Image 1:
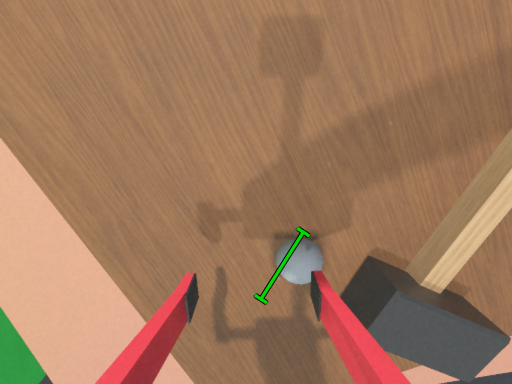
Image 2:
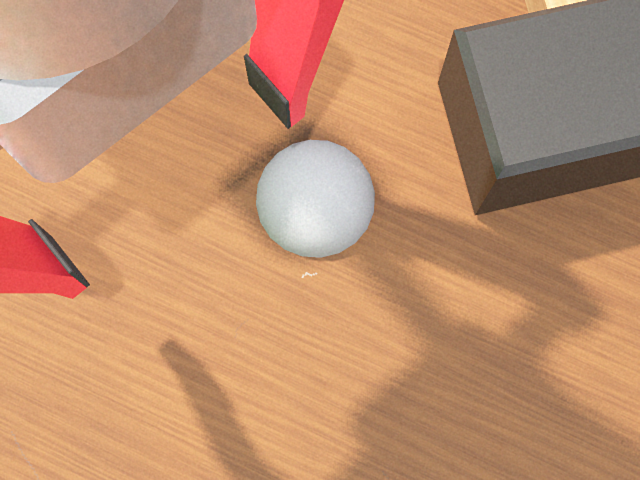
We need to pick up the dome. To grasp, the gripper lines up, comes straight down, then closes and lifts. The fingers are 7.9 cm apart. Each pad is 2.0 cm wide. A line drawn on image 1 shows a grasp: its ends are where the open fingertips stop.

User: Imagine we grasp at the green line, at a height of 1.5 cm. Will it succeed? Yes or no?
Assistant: No
